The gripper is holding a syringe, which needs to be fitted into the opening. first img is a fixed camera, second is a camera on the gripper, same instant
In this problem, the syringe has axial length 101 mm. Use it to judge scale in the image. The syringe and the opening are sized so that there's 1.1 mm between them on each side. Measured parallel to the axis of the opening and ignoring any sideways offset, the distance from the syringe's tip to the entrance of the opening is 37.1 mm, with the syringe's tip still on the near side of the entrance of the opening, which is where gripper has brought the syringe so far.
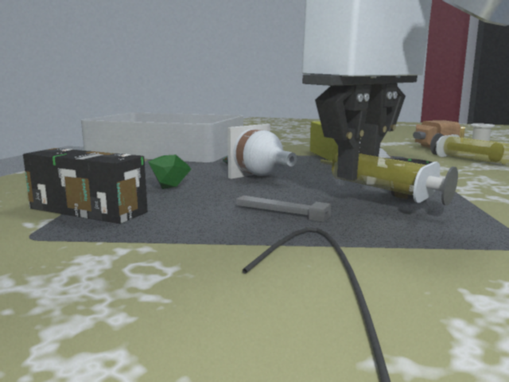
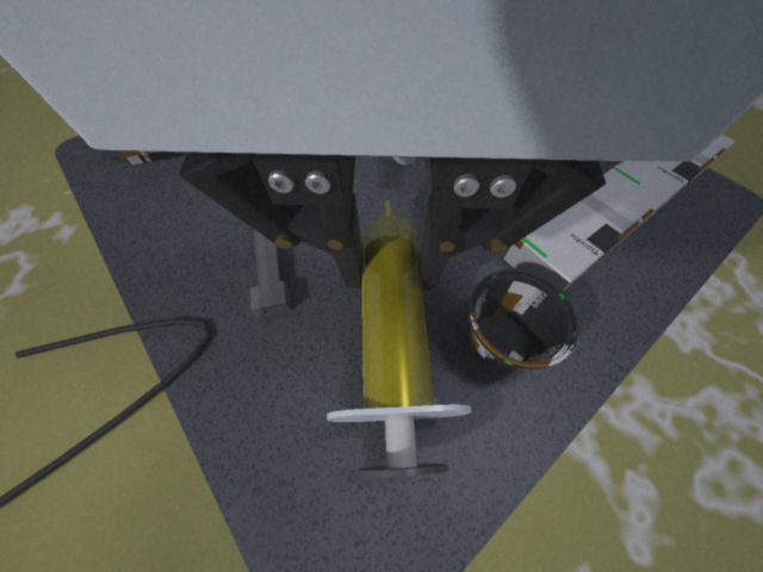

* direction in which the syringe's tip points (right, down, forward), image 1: [-0.76, -0.21, 0.61]
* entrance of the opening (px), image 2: (404, 154)
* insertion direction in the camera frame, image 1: [-0.62, -0.19, 0.76]
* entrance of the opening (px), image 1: (291, 159)
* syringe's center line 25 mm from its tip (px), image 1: (349, 166)
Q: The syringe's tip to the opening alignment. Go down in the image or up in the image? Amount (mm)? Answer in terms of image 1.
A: 3.4 mm down
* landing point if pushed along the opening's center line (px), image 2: (399, 146)
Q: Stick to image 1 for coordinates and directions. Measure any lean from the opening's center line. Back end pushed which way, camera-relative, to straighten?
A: Toward the camera.
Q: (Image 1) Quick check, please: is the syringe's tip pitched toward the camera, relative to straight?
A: Yes
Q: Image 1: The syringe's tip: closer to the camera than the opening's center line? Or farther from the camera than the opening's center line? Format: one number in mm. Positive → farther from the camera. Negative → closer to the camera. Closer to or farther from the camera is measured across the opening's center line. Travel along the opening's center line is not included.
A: -3.8
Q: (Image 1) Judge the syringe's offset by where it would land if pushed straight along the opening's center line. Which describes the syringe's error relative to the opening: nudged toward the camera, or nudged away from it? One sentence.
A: It's nudged toward the camera.
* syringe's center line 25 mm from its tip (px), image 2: (389, 251)
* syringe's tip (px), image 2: (387, 202)
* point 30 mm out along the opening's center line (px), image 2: (395, 198)
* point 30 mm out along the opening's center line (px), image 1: (317, 164)
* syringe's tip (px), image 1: (321, 161)
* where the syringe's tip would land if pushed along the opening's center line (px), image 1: (289, 154)
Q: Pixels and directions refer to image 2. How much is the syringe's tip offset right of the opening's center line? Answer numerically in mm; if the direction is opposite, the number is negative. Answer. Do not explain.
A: -3.4
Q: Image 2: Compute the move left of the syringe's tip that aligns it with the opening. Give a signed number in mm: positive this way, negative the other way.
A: -3.4
